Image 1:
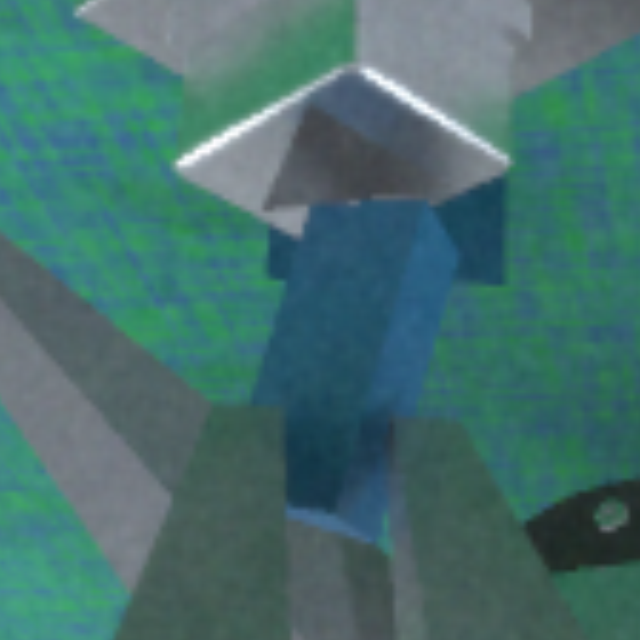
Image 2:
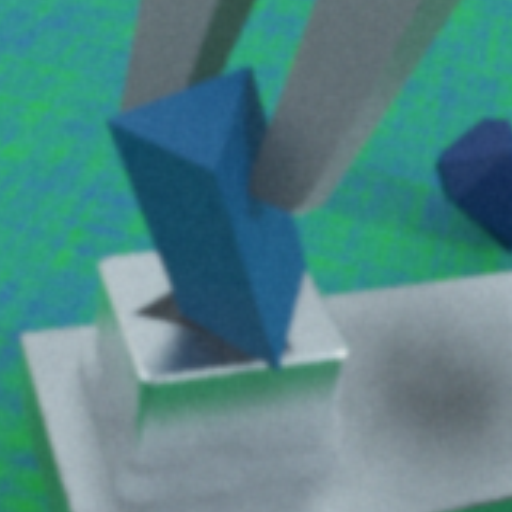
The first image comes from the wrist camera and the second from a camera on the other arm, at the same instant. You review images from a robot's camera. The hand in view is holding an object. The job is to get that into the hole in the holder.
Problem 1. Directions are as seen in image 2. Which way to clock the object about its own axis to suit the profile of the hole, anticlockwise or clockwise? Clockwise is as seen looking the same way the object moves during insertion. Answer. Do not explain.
anticlockwise
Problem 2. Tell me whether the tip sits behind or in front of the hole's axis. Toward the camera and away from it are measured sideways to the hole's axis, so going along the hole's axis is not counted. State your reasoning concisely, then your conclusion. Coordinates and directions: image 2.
Image 2: tip at (255, 315), hole at (222, 303)
Image 1: tip at (398, 219), hole at (340, 169)
Let g be the gap along the axis, d the offset away from image 2's camera, and s the offset to the right in image 2
s ≈ 3.9 mm
In image 2 it looks -0.9 mm out along the axis: 0.76 g + 0.65 d - 0.01 s = -0.9
In image 1 it looks 4.5 mm out along the axis: 0.83 g - 0.51 d - 0.21 s = 4.5
Solving: g = 3.3 mm, d = -5.1 mm
Final answer: in front
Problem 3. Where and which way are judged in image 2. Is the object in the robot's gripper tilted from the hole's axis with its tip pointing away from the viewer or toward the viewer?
away
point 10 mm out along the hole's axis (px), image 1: (336, 261)
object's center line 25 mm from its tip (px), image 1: (323, 474)
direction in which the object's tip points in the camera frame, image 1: [0.29, -0.93, 0.21]
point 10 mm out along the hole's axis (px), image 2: (232, 234)
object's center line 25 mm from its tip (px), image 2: (200, 148)
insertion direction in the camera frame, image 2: [-0.06, 0.78, 0.62]
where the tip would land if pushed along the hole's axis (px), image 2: (251, 337)
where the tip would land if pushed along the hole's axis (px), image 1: (399, 190)
